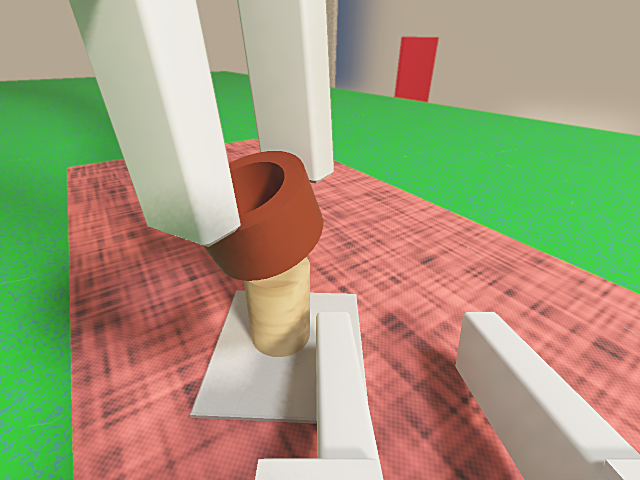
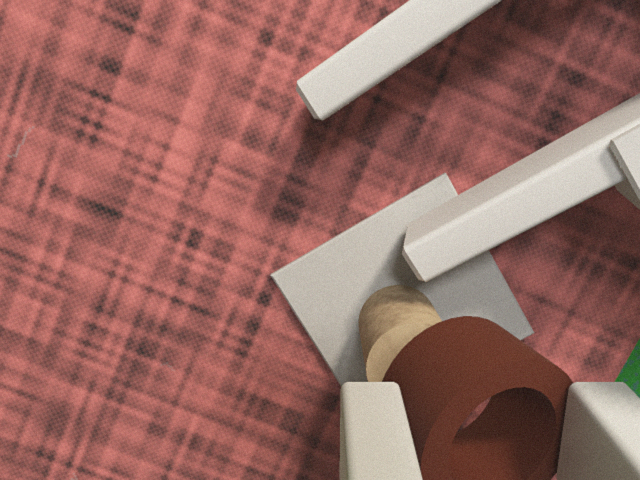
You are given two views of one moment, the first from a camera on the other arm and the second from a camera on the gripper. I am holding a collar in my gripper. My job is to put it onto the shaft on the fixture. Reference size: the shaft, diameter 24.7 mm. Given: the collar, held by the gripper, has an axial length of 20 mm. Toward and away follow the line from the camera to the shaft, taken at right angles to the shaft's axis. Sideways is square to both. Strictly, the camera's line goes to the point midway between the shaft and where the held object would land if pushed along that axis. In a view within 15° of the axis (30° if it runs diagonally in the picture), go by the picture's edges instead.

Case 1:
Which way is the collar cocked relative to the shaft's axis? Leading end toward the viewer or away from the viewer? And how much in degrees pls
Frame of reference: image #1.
away, 11°

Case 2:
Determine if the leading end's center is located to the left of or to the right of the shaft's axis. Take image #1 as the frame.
left

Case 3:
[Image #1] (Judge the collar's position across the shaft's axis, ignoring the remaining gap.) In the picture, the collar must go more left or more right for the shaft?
More right

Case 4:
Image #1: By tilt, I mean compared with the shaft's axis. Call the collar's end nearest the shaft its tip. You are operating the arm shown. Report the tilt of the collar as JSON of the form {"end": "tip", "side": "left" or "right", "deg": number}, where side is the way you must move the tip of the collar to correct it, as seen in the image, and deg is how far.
{"end": "tip", "side": "left", "deg": 18}

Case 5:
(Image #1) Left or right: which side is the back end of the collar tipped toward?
Left

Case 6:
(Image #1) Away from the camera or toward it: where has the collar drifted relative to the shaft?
Toward it

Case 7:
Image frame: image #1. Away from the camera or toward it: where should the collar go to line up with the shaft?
Away from it
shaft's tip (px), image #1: (276, 266)
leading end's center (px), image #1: (268, 234)
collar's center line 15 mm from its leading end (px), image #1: (250, 200)
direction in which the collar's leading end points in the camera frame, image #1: [0.28, 0.69, 0.66]
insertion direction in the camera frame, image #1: [0.00, 0.87, 0.50]
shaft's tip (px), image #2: (414, 368)
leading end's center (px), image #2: (449, 390)
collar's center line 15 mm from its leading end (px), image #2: (489, 429)
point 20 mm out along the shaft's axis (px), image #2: (427, 406)
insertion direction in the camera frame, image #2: [0.01, -0.20, 0.98]
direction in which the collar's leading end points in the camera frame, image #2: [-0.34, -0.30, 0.89]
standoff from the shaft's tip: 16.9 mm
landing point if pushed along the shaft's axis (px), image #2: (435, 359)
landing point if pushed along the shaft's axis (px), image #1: (272, 275)
